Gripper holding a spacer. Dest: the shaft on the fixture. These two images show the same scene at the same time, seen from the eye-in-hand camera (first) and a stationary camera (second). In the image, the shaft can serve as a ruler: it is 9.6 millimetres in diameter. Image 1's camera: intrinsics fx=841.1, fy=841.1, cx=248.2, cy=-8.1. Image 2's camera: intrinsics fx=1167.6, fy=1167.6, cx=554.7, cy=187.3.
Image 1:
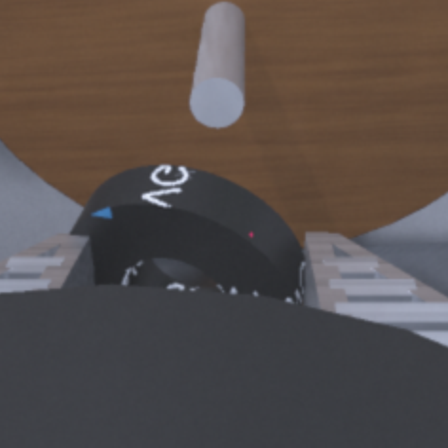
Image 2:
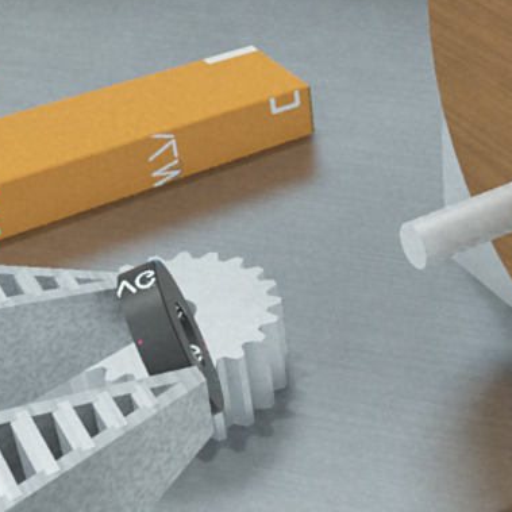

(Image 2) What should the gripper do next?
Swing the spacer's rear end 21.1° to the near side, pivoting on its leading end. Move the spacer 2.0 mm to the near side. Then slide it straight on.
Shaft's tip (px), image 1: [216, 102]
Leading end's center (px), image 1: [192, 252]
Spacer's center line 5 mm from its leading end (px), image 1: [180, 283]
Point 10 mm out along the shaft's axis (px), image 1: [214, 126]
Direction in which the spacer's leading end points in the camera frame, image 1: [0.24, -0.50, 0.83]
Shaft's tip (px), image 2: [412, 246]
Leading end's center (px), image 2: [190, 334]
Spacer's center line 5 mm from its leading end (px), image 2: [163, 346]
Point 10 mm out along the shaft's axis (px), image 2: [368, 263]
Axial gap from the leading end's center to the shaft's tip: 45.6 mm
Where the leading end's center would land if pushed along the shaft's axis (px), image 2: [409, 248]
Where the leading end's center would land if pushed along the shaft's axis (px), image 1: [209, 110]
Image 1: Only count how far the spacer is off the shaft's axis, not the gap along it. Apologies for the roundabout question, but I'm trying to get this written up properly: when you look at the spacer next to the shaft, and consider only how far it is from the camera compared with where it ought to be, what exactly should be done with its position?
Move it closer to the camera
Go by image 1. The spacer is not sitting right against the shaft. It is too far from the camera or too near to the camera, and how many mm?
Too far from the camera, by 1.5 mm.
